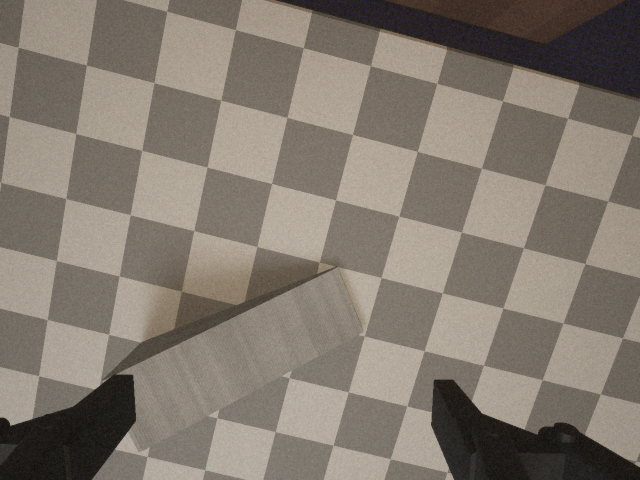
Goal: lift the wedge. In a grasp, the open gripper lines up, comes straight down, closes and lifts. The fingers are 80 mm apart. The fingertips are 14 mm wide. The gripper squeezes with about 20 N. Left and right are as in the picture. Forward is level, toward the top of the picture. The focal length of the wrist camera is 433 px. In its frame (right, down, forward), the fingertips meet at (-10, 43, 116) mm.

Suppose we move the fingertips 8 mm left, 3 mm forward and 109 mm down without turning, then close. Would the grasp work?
No
